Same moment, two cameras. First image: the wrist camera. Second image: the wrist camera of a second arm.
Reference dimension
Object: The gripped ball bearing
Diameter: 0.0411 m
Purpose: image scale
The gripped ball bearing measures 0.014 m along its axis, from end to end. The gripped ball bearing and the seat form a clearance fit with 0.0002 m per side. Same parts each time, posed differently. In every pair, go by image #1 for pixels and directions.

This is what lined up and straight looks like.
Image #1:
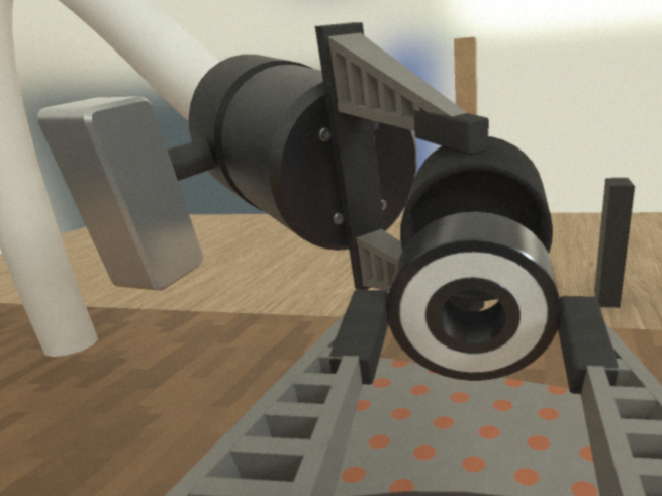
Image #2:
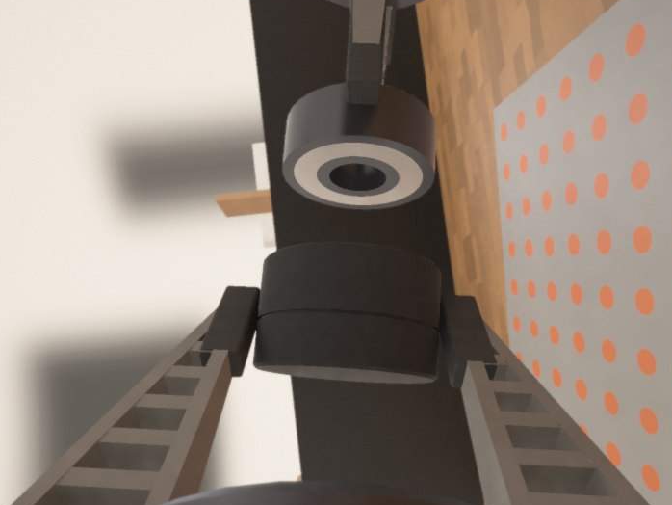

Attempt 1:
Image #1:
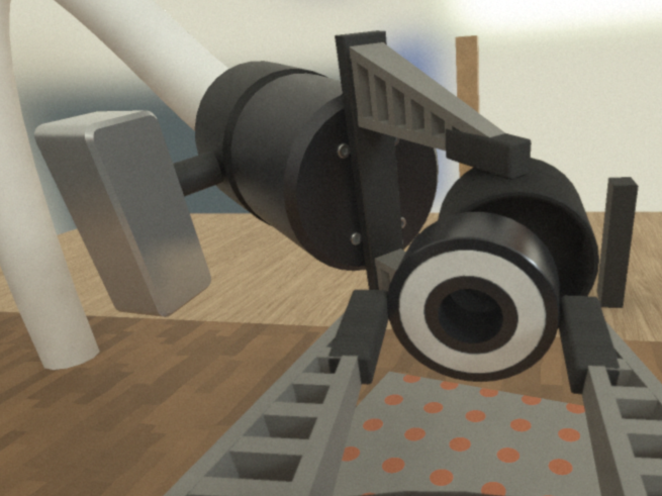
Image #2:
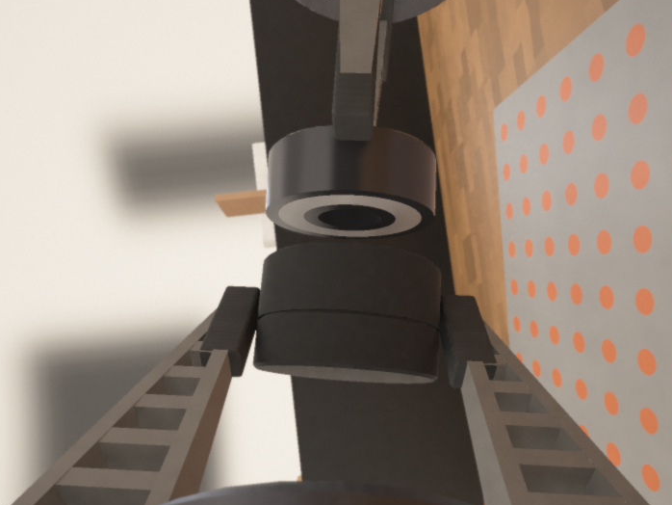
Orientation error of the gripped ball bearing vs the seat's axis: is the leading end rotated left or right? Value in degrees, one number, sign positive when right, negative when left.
6
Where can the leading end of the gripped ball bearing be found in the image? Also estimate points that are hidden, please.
[477, 287]
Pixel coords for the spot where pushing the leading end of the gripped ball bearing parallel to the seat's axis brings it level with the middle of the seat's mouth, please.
[478, 266]
